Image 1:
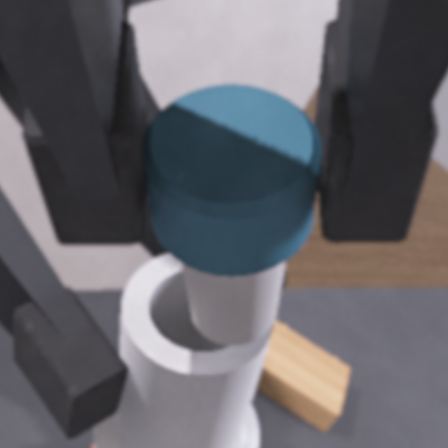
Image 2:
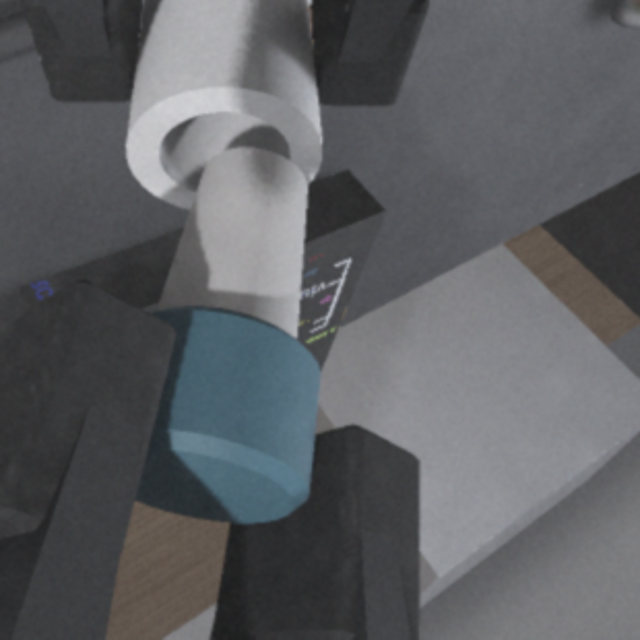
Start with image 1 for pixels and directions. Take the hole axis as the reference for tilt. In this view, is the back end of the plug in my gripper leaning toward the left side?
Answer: Yes

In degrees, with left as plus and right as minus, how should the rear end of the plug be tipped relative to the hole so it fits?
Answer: -8°

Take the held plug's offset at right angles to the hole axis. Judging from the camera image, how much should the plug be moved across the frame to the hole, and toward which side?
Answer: 4.3 mm toward the left

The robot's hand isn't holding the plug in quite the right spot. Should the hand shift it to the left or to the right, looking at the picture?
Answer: It should shift it to the left.

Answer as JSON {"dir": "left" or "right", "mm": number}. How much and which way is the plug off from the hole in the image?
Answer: {"dir": "right", "mm": 4.3}

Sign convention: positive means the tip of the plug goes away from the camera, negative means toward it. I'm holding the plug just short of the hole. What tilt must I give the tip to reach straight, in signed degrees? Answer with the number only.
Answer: -6
